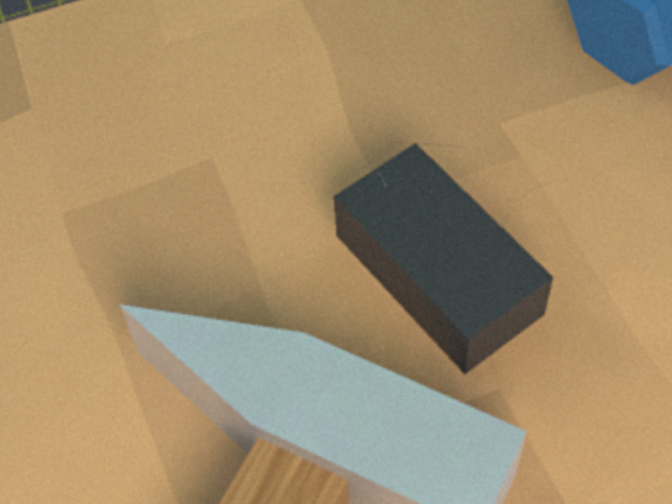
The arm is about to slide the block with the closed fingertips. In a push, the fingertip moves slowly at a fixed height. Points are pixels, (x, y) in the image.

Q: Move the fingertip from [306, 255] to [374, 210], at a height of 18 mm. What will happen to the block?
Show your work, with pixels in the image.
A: In the image, it goes mostly right.
The center of mass is at [439, 255]. Projected to the push's height, it's at [440, 243].
The push's line passes above the center of mass.
Pushing right, above the center of mass, turns it clockwise.
Answer: It slides, and turns clockwise by about 15° (seen from above).
